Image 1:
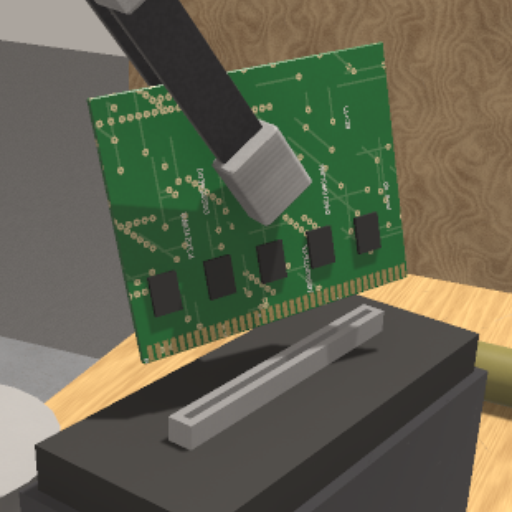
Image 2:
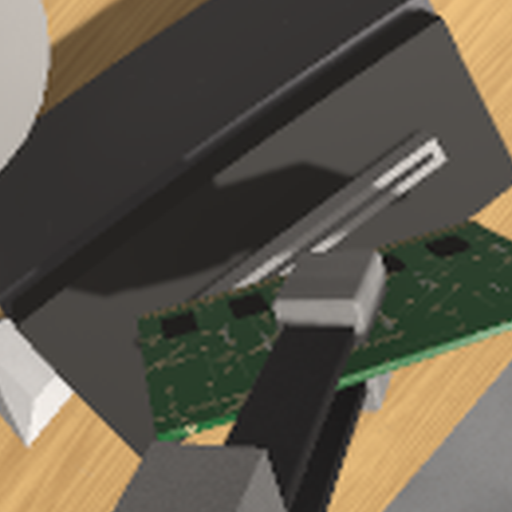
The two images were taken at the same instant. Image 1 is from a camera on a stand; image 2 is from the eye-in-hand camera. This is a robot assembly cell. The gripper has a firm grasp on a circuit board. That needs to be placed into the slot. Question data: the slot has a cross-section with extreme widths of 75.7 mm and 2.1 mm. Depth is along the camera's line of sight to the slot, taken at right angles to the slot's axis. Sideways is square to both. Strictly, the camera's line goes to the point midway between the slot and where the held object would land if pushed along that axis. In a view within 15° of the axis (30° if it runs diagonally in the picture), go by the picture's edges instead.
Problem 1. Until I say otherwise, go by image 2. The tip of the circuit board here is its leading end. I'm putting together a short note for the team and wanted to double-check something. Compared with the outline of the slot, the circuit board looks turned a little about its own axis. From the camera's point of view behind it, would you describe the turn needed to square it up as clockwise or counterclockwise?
Counterclockwise
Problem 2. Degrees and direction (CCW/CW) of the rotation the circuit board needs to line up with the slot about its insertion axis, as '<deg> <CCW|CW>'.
21.3 CCW
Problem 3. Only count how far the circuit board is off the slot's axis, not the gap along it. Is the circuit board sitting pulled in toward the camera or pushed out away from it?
Pulled in toward the camera, 1.7 mm.
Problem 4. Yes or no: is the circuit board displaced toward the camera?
Yes
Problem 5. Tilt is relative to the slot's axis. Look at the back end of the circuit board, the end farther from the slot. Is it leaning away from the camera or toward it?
Toward it
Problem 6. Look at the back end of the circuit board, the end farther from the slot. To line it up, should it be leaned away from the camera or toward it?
Away
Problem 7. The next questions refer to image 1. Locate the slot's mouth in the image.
(287, 357)
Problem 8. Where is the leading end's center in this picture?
(283, 317)
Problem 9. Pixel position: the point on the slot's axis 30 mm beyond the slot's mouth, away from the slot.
(293, 242)
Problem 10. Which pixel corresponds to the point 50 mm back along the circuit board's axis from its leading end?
(251, 106)
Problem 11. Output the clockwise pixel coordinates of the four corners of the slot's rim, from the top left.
(186, 414), (364, 310), (370, 312), (193, 417)
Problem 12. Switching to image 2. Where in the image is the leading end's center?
(309, 270)
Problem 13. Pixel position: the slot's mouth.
(298, 255)
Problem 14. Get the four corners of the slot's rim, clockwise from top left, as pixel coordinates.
(164, 351), (426, 154), (430, 161), (170, 357)
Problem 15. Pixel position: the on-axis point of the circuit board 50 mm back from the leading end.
(378, 348)
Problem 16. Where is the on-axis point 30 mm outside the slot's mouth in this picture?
(350, 317)
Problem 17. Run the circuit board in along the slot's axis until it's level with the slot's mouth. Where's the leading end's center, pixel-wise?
(293, 250)
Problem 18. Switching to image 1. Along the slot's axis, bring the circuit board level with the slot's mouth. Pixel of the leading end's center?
(281, 356)
